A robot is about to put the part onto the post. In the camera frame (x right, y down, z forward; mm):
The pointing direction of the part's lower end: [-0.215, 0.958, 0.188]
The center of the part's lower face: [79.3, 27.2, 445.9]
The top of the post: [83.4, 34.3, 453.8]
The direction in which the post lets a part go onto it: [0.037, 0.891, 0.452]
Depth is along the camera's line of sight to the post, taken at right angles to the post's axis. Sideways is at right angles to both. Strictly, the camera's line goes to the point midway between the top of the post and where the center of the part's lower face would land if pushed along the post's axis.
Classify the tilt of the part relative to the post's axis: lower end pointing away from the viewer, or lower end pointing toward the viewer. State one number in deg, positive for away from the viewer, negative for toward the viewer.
-18
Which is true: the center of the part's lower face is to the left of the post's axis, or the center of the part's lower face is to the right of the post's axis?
left
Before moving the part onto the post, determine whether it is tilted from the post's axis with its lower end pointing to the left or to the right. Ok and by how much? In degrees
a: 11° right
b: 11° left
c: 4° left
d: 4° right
b
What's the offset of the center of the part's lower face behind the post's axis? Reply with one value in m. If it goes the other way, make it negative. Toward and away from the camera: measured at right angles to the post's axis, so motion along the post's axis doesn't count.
-0.0045
